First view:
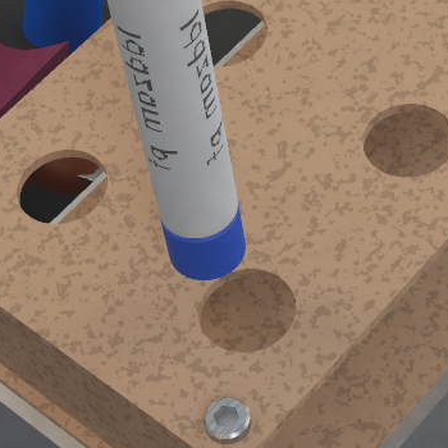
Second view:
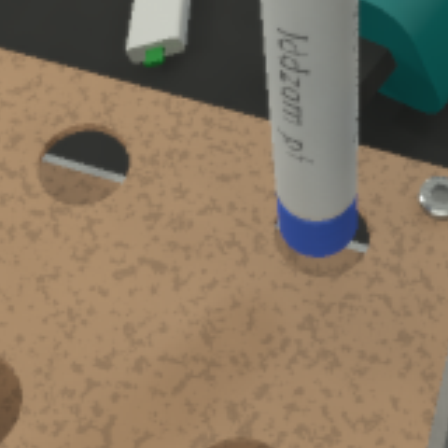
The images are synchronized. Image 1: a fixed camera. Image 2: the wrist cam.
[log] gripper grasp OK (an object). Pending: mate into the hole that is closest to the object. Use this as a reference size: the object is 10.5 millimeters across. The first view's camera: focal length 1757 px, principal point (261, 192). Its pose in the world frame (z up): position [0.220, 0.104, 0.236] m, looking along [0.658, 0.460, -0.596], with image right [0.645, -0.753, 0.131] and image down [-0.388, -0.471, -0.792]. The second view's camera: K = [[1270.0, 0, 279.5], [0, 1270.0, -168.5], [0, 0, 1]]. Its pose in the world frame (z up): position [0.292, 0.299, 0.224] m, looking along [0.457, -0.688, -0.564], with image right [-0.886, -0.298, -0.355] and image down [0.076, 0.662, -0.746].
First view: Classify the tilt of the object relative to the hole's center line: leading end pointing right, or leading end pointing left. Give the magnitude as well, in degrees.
left, 1°
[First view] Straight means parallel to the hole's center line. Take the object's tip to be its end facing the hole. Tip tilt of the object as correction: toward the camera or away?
As correction, the tip should be tilted 2° away from the camera.
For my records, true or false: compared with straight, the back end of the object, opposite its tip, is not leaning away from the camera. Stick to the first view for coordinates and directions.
False
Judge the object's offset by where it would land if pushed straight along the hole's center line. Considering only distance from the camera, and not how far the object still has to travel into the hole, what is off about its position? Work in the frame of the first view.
It is too far from the camera
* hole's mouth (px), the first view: (247, 310)
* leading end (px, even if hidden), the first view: (208, 253)
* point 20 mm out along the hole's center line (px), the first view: (227, 227)
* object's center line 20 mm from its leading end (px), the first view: (188, 159)
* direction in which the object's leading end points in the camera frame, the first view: [0.10, 0.62, 0.78]
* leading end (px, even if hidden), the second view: (318, 224)
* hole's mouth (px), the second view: (322, 231)
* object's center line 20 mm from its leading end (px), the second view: (315, 141)
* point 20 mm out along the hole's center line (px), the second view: (325, 154)
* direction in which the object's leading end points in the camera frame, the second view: [0.04, 0.72, 0.69]
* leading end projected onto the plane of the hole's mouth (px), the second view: (316, 262)
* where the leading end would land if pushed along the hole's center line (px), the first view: (218, 295)
